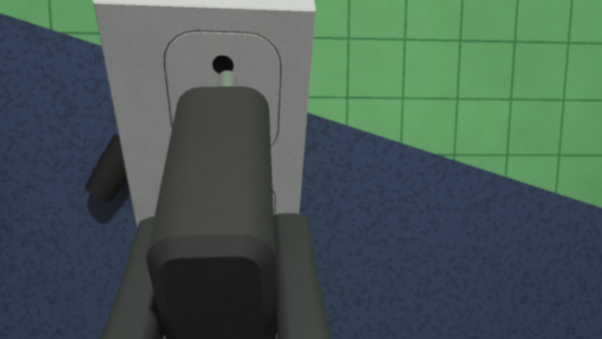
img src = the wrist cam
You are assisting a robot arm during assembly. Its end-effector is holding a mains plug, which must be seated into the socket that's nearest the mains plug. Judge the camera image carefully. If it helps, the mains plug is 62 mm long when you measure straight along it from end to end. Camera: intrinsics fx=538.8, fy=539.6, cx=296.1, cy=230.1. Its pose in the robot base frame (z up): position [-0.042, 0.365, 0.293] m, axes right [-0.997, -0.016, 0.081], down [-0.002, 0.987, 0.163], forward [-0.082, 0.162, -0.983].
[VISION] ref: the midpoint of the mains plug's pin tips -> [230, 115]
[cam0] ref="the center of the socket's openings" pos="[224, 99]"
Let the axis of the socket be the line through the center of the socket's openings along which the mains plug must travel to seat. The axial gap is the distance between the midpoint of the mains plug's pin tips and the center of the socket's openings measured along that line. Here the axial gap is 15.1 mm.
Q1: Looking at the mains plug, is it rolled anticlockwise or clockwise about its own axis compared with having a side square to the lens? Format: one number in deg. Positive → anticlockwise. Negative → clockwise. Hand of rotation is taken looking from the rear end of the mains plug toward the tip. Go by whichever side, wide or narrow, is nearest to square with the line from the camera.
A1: 6
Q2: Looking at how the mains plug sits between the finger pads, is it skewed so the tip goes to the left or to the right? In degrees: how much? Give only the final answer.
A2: 0°
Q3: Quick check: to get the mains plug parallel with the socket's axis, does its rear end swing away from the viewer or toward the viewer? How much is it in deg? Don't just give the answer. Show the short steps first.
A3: If it were straight, the mains plug would be seen about 31° from end-on
It's seen about 31° from end-on
Its rear end leans 31 - 31 = 0°
Final answer: 0°
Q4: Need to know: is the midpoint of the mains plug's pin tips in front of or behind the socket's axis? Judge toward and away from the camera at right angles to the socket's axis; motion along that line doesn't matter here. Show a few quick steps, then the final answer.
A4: Tip at [230, 115], socket at [224, 99]
Gap along the axis ≈ 15.1 mm
Pushed straight in, it lands at [232, 84]
Its miss has a component of 15.4 px toward the viewer
Scale that way ≈ 3.48 px/mm
Offset = 15.4 / 3.48 = 4.4 mm
Final answer: in front
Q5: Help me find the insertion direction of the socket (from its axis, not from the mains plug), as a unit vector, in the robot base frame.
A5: [0.00, -0.55, -0.83]
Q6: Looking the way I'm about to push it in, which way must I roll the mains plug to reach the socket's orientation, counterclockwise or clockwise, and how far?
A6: Clockwise, 2°.
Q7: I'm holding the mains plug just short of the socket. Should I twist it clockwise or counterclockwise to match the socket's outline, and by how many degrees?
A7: Clockwise, 2 degrees.
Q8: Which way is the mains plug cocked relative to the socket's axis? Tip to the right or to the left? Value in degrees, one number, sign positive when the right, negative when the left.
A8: 0
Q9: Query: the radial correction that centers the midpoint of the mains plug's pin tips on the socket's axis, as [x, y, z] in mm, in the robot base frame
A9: [2.2, 3.5, -2.3]
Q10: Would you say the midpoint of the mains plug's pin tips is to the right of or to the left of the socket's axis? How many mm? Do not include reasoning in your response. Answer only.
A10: right, 1.8 mm
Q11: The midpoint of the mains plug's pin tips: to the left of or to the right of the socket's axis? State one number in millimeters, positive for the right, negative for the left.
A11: 1.8
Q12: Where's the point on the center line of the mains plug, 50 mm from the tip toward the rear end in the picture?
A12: [221, 272]
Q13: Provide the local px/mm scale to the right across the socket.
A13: 3.9
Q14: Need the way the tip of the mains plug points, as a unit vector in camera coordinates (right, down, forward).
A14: [-0.06, -0.68, 0.73]
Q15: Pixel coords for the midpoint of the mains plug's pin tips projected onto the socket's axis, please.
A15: [221, 131]
